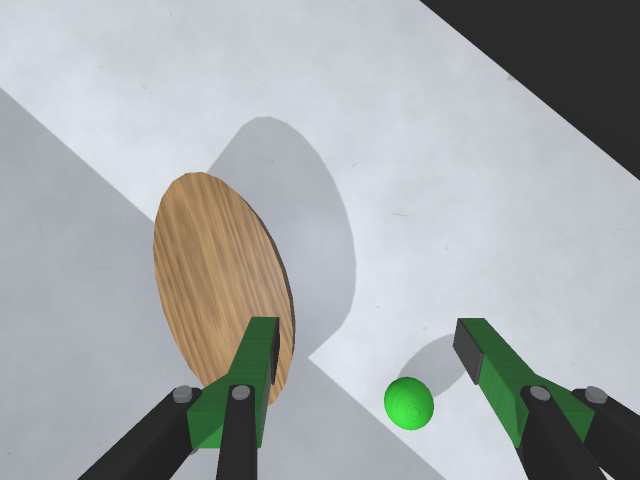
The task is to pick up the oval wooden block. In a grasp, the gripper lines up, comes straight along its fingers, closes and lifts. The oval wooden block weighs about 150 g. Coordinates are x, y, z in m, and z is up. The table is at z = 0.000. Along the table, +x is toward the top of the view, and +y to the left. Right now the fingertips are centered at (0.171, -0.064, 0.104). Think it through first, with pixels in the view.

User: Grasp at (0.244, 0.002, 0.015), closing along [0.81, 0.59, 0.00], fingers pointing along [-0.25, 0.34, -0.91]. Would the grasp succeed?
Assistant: Open fingertips: (213, 150) and (272, 232)
Their height above the table: 0.015 m
Way in: a finger hits the oval wooden block at (267, 234).
Answer: No
